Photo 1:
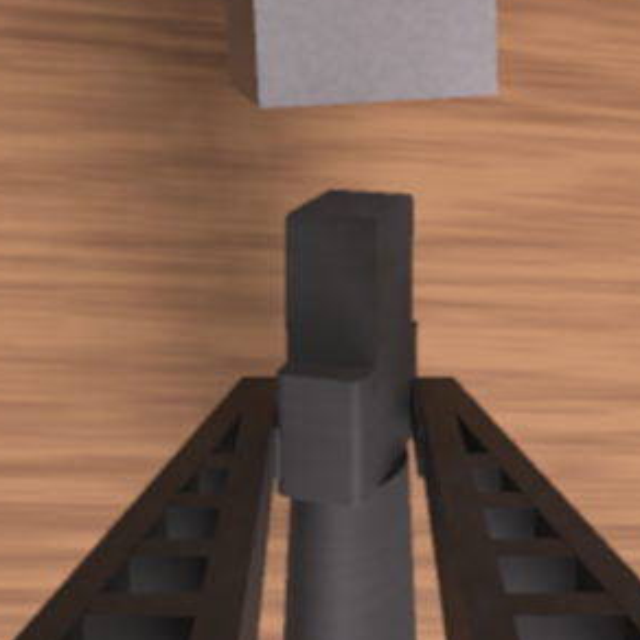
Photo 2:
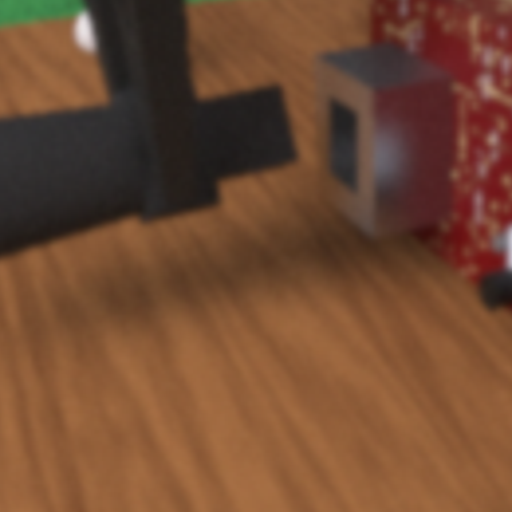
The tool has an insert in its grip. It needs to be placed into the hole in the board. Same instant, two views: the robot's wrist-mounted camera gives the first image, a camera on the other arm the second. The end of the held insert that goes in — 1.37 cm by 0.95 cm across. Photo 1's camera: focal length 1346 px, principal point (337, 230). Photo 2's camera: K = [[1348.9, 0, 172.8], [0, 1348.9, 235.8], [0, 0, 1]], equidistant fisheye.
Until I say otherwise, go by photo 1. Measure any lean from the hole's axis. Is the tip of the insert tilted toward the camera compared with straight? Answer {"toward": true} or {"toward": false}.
{"toward": true}

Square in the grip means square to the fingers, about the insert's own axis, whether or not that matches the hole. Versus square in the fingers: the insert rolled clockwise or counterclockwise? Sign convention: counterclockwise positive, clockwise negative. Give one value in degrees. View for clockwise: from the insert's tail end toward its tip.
18

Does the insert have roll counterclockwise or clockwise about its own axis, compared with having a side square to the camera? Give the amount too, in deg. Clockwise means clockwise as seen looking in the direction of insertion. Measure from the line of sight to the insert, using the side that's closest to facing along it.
Counterclockwise, 17°

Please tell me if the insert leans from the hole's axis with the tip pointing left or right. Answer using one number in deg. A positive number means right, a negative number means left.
2

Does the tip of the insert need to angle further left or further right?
Further left

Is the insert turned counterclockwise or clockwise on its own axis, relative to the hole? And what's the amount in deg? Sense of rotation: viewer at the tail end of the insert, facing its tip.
Counterclockwise, 28°

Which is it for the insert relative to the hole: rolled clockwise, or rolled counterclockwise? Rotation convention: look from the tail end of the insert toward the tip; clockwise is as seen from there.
Counterclockwise

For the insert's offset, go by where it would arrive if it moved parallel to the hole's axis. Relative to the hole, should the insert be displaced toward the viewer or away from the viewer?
Away from the viewer

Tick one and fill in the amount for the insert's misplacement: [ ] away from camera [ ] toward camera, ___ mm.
Toward camera, 5 mm
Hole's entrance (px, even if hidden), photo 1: (352, 89)
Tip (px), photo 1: (351, 202)
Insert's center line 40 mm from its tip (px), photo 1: (350, 567)
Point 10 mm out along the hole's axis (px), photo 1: (356, 185)
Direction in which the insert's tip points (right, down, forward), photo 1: [0.00, -0.98, -0.22]
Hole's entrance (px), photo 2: (343, 144)
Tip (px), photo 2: (282, 125)
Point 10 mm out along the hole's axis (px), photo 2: (292, 154)
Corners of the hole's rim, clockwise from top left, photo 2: (328, 93), (357, 112), (358, 196), (329, 174)
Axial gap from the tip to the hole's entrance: 11 mm
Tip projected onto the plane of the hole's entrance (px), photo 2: (339, 115)
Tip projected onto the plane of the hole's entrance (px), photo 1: (347, 94)

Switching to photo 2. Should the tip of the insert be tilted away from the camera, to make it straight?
Yes

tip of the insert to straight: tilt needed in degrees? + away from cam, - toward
+2°
